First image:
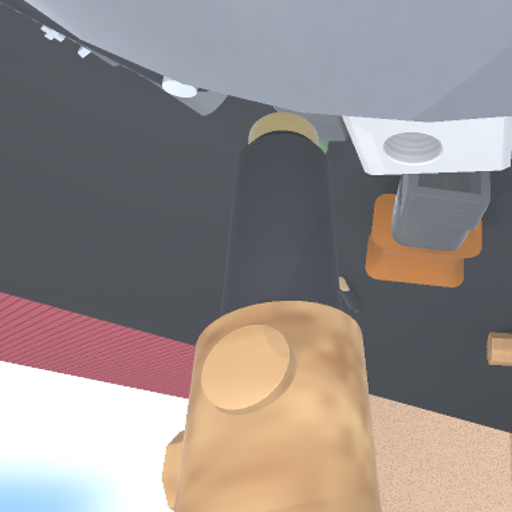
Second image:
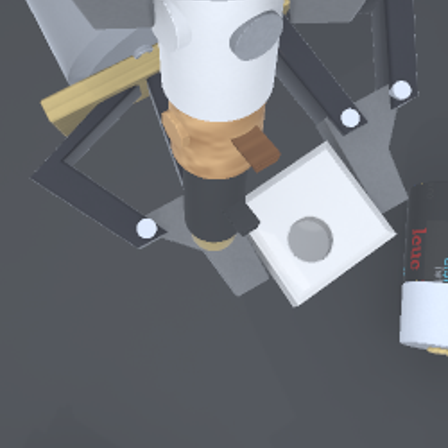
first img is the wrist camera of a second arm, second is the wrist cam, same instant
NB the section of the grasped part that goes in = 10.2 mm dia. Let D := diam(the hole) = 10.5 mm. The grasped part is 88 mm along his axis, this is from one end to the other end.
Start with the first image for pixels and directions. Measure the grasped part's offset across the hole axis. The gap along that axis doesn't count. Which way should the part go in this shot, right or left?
It should go right.
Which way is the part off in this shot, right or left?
It's off to the left.
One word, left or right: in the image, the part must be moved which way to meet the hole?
right
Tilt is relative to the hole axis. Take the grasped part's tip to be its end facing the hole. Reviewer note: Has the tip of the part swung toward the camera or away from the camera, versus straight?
The tip has swung 19° away from the camera.
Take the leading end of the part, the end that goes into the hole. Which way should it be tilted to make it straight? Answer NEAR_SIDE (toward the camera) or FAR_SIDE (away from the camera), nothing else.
NEAR_SIDE
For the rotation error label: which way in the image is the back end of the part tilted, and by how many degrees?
Right, 8°
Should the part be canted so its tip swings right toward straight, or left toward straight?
Right
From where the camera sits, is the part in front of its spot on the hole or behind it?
in front
